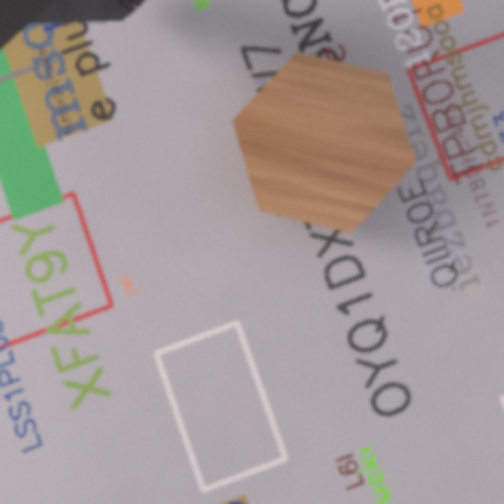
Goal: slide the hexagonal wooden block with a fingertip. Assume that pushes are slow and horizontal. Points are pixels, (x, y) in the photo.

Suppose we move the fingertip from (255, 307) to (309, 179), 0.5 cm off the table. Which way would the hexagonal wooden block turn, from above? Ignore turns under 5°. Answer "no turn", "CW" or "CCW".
no turn
